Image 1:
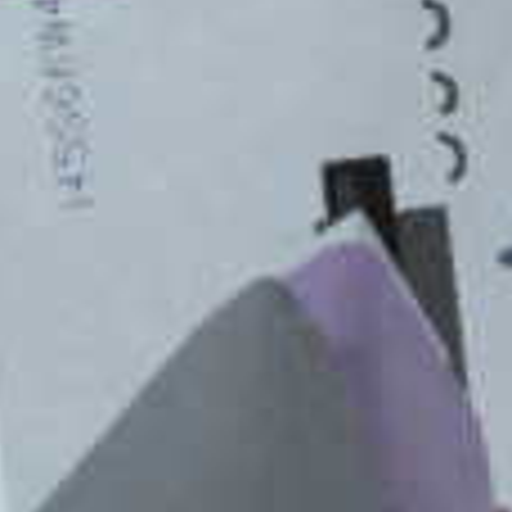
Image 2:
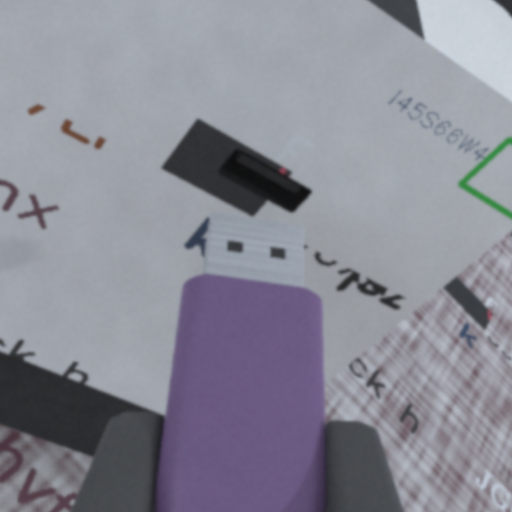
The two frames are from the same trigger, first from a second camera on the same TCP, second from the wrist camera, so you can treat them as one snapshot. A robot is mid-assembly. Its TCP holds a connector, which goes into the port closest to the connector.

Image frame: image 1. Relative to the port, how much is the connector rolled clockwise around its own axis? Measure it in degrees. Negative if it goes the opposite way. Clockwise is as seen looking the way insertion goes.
-24
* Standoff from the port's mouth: 9.4 mm
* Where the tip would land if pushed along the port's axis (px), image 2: [257, 184]
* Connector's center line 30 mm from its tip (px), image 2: [244, 430]
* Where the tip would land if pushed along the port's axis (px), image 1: [378, 250]
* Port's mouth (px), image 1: [364, 243]
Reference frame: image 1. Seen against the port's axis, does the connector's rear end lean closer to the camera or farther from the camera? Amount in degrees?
Closer, 1 degree
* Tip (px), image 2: [255, 230]
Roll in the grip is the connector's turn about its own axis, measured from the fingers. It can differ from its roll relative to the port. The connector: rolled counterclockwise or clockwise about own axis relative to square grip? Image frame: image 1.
Clockwise
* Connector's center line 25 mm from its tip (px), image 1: [381, 459]
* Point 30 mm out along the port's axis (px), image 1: [352, 426]
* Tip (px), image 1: [376, 299]
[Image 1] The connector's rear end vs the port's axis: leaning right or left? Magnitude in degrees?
Right, 2 degrees
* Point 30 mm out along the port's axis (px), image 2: [258, 352]
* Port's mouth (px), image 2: [265, 181]
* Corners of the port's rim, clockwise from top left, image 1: [319, 162], [389, 153], [409, 323], [340, 333]
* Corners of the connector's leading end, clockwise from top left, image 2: [211, 210], [304, 224], [297, 249], [206, 235]
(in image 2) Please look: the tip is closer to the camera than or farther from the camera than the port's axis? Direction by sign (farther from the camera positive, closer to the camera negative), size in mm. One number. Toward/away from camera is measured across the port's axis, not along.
0.5
